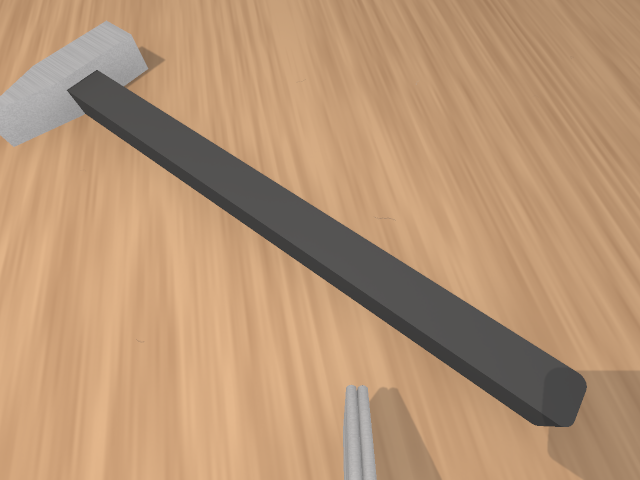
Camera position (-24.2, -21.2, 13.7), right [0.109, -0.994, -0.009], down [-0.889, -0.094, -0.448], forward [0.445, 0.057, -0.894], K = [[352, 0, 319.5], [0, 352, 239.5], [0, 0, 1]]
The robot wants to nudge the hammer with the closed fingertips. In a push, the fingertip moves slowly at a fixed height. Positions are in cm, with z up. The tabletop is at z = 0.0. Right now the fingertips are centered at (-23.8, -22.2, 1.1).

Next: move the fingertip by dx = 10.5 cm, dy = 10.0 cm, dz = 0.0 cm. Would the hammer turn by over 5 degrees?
Yes
